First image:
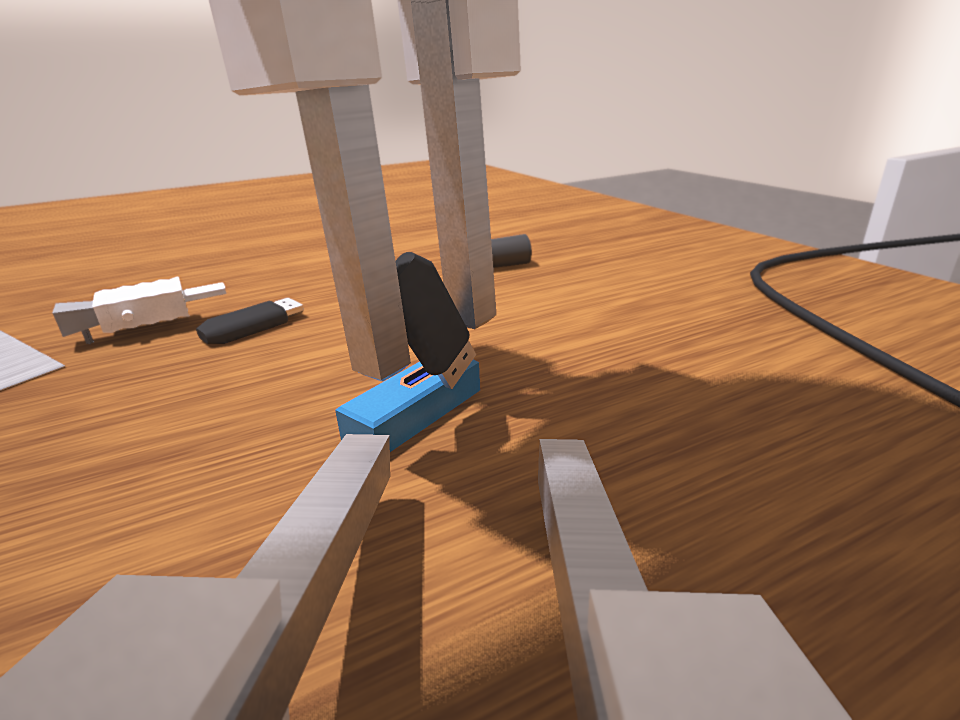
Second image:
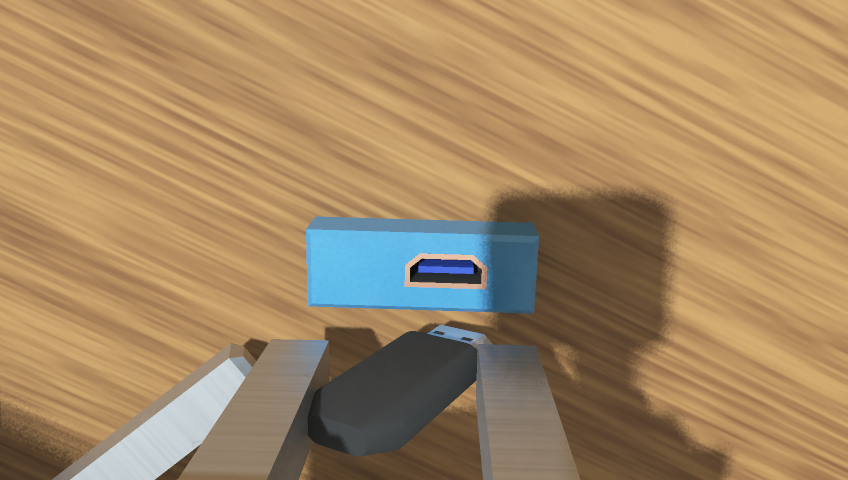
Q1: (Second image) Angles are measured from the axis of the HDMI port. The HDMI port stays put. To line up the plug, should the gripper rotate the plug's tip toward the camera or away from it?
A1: Rotate the tip 2° toward the camera.
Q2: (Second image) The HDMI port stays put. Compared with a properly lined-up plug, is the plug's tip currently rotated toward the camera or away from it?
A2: The tip is rotated 2° away from the camera.
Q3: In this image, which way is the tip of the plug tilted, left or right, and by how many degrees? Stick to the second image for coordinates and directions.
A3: Right, 27 degrees
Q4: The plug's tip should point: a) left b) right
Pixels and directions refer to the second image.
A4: a
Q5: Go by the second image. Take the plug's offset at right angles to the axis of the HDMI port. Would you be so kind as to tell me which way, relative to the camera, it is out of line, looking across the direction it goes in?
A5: Away from the camera
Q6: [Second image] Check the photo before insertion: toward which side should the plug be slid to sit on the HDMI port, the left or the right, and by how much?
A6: The left, 3.0 mm
